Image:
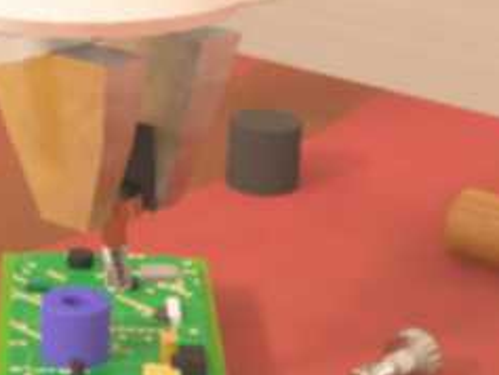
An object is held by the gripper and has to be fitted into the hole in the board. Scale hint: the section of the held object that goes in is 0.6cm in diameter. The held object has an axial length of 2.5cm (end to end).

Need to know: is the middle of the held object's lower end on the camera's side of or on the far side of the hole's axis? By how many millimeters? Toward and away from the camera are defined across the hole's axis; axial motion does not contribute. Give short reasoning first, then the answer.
Tip at (118,285), hole at (76,300)
Gap along the axis ≈ 7.7 mm
Pushed straight in, it lands at (117,314)
Its miss has a component of 12.8 px towards the camera
Scale that way ≈ 1.7 px/mm
Offset = 12.8 / 1.7 = 7.5 mm
Answer: 7.5 mm to the camera's side
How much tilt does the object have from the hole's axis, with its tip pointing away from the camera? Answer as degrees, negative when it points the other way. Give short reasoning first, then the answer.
Tip at (118,285)
10 mm back along its center line: (115,248)
If it were straight, that would be at (119,247)
The difference has a component of 1.3 px towards the camera
At about 1.61 px/mm, that's 1.3 / 1.61 = 0.8 mm
Its upper end leans asin(0.8 / 10) = 5° that way, so its tip points away from the camera
Answer: 5
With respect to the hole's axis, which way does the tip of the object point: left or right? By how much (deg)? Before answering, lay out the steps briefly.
Tip at (118,285)
10 mm back along its center line: (115,248)
If it were straight, that would be at (119,247)
The difference has a component of 4.2 px left
At about 4.21 px/mm, that's 4.2 / 4.21 = 1.0 mm
Its upper end leans asin(1.0 / 10) = 6° that way, so its tip points right
Answer: 6° right
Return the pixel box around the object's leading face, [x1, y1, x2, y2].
[106, 279, 130, 291]
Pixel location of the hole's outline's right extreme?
(91,300)
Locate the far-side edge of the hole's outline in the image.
(76,294)
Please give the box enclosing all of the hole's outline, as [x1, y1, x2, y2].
[62, 294, 91, 306]
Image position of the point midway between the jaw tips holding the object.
(111,213)
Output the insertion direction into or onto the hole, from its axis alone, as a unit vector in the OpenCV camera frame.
[0.01, 0.95, 0.31]
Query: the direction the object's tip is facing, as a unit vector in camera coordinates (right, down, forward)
[0.12, 0.92, 0.37]
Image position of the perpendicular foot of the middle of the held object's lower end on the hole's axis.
(77,271)
